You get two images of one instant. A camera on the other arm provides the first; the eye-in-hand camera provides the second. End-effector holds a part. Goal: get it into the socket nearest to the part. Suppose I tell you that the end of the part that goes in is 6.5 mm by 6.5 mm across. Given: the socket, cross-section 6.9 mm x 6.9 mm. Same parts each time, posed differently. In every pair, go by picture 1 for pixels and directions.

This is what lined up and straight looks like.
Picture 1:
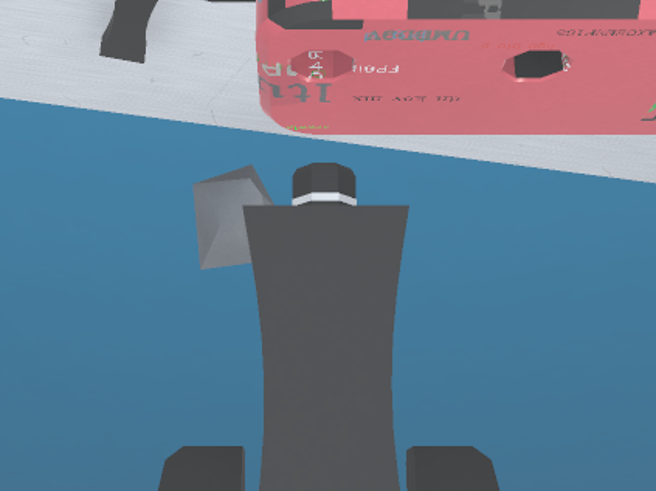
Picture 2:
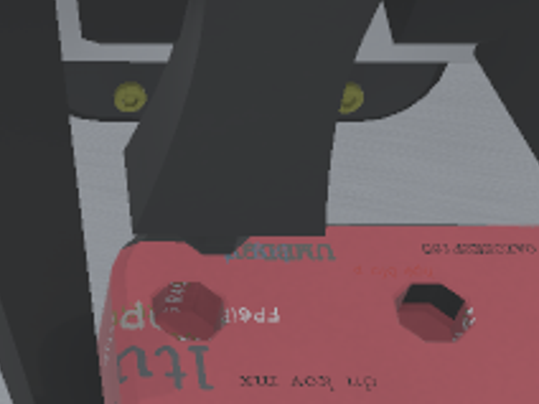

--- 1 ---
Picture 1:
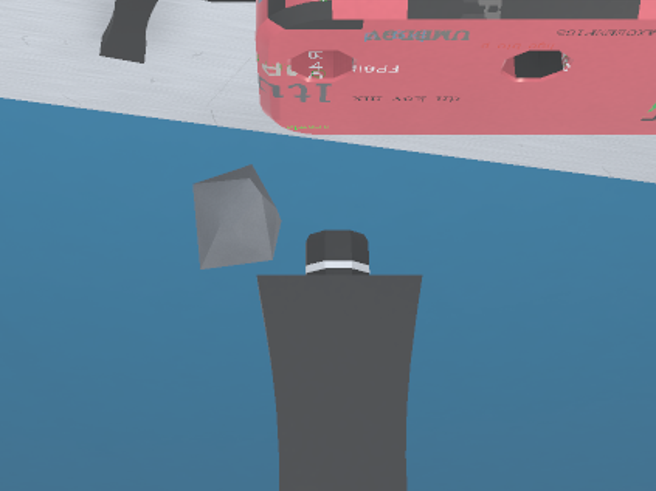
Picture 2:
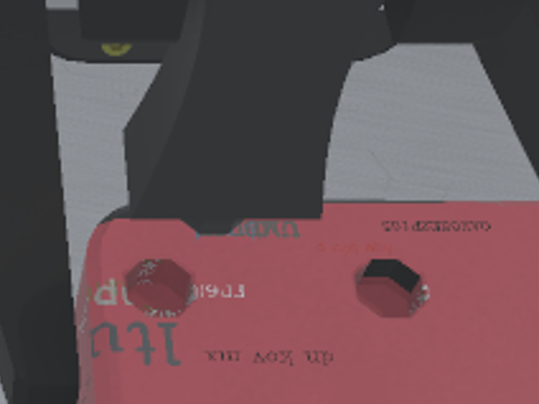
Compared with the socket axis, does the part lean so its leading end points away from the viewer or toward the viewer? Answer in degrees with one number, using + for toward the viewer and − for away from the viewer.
0
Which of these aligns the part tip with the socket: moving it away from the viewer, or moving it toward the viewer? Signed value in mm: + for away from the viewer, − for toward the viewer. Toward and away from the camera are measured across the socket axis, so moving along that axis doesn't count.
-3
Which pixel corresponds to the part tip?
(336, 237)

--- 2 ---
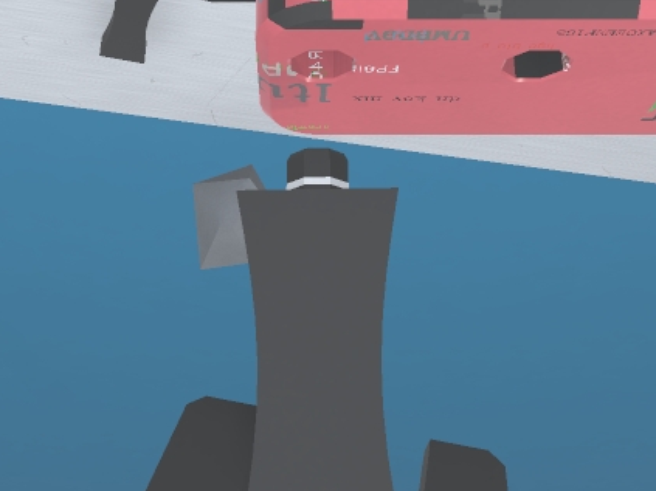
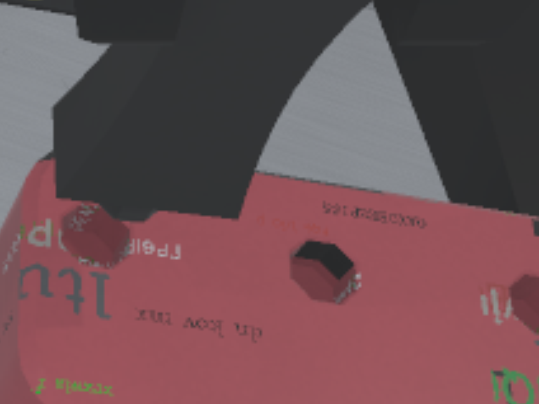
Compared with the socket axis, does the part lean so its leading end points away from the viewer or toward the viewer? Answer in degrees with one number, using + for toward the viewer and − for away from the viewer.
0
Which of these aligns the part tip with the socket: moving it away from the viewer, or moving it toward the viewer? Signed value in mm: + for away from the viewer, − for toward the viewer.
-2
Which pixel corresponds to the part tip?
(317, 158)
